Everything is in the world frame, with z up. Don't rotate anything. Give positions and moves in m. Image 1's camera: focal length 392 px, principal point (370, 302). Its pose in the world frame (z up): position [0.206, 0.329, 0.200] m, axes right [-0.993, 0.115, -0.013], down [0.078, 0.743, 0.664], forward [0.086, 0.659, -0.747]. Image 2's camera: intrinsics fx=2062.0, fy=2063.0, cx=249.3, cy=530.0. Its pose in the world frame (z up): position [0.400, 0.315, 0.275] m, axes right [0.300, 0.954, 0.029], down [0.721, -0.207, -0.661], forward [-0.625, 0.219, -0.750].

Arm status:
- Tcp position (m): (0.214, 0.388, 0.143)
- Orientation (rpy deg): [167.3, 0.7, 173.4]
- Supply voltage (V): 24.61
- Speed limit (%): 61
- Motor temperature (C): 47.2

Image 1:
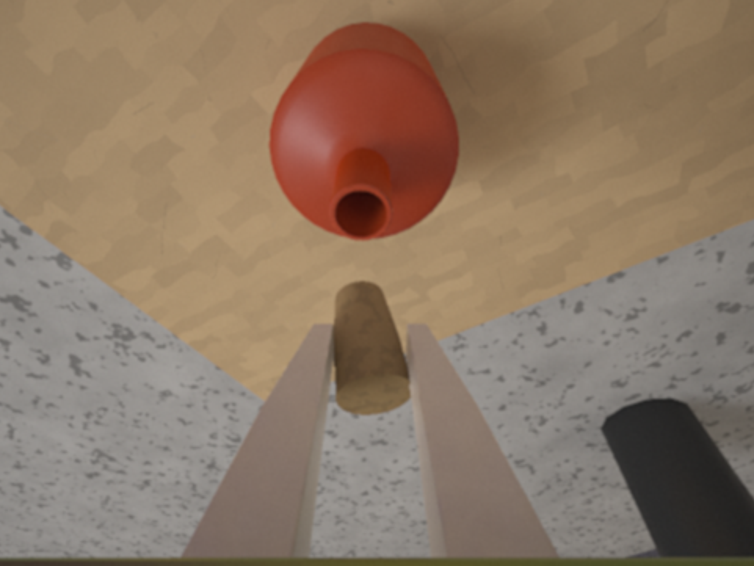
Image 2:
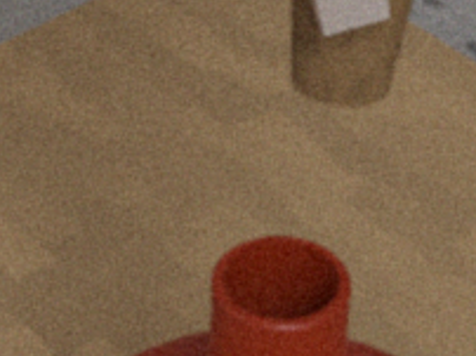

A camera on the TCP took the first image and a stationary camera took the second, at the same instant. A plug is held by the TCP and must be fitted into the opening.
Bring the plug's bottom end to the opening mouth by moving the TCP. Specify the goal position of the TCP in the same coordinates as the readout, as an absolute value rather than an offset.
(0.214, 0.382, 0.114)
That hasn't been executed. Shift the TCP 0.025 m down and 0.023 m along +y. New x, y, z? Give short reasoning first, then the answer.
Now at (0.214, 0.388, 0.143)
Move by (0.000, 0.023, -0.025)
x: 0.214 + 0.000 = 0.214
y: 0.388 + 0.023 = 0.411
z: 0.143 - 0.025 = 0.118
=> (0.214, 0.411, 0.118)
